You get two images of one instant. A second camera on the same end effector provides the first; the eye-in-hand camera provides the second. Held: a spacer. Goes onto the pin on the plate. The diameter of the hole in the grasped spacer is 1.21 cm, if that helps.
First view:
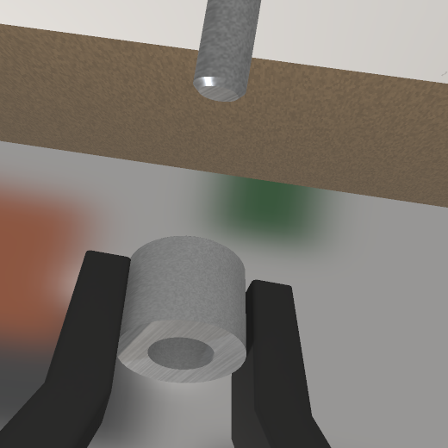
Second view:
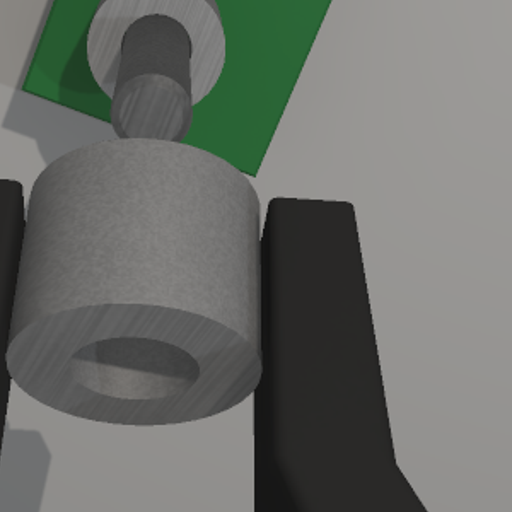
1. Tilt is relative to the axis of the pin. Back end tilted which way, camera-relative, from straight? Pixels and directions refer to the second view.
Away from the camera.

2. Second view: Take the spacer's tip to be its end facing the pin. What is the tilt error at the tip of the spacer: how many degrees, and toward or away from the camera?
34° toward the camera
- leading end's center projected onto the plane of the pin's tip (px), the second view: (152, 111)
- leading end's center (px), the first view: (186, 272)
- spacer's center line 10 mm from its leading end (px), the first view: (183, 315)
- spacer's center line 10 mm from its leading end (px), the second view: (139, 292)

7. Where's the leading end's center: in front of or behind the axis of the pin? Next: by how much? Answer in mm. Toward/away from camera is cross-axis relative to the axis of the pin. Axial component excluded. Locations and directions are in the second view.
1 mm in front

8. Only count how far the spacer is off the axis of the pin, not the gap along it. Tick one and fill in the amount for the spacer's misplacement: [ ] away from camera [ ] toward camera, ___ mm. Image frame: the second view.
Toward camera, 1 mm
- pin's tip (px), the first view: (218, 94)
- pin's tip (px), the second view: (151, 116)
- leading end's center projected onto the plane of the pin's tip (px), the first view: (217, 95)
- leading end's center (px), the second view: (145, 208)
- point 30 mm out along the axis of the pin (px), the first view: (194, 236)

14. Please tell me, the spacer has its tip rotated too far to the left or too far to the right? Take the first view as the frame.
Too far to the left.

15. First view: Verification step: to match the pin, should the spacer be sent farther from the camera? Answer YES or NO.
NO

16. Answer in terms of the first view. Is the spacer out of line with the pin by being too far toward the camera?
No
